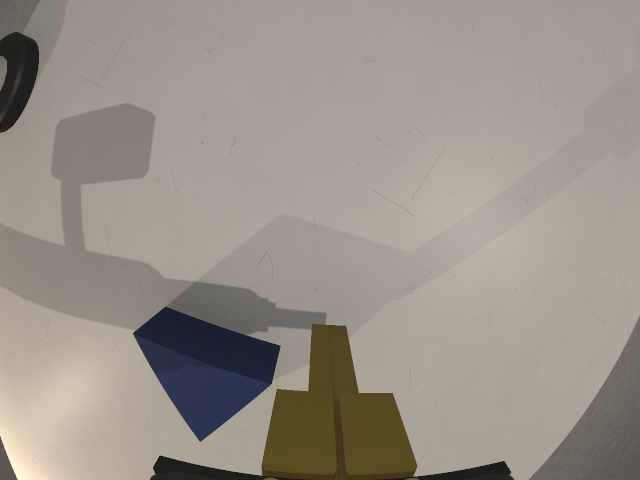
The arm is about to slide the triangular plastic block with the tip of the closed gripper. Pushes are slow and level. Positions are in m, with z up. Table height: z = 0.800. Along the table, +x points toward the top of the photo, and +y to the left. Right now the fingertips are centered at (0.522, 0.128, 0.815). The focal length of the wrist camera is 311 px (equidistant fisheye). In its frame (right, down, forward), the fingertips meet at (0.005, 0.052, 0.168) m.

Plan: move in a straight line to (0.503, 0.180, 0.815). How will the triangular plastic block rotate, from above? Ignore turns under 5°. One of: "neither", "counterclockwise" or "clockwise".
clockwise

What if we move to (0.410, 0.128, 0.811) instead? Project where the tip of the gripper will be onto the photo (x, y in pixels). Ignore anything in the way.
(326, 459)

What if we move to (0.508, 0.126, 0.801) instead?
(329, 343)

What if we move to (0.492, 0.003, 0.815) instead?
(510, 359)
